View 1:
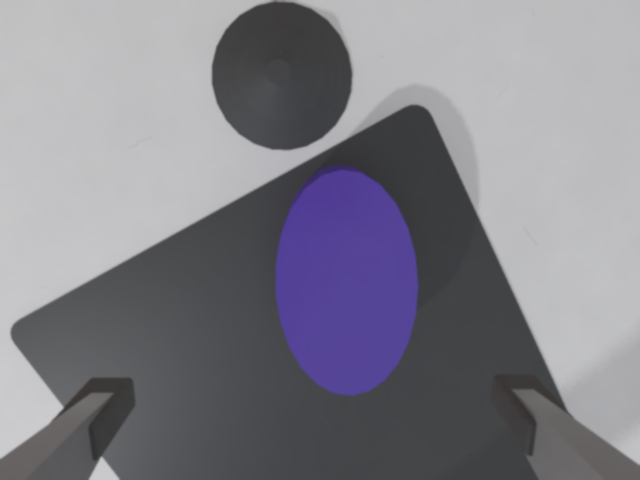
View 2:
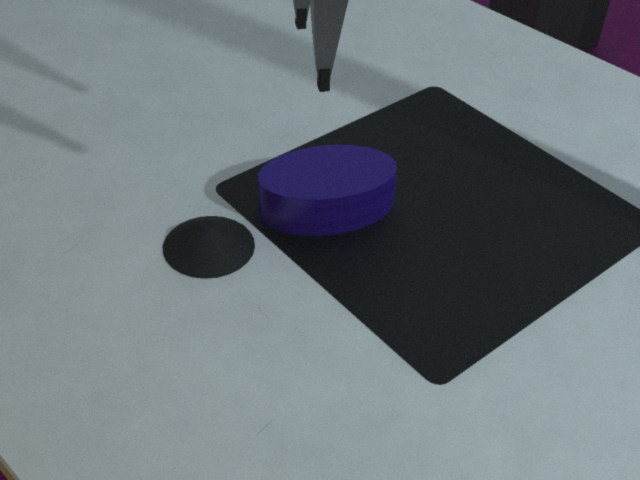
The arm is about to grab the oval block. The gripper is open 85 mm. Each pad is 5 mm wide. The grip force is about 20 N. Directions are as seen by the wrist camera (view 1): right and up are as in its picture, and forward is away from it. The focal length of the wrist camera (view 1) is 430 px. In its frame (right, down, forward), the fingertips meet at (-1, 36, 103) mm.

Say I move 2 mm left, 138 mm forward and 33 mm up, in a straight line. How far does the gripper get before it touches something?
About 133 mm

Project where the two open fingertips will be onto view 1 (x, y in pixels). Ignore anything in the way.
(237, 245) and (389, 245)

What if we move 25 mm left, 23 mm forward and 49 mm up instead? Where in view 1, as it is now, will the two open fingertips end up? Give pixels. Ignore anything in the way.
(83, 195) and (375, 194)

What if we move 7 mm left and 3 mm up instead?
(107, 380) and (463, 378)

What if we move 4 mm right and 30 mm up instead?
(152, 266) and (507, 265)

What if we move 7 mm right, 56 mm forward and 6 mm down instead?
(218, 355) and (449, 354)

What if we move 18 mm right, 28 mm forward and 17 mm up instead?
(235, 304) and (514, 302)

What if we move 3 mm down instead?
(135, 402) and (491, 400)
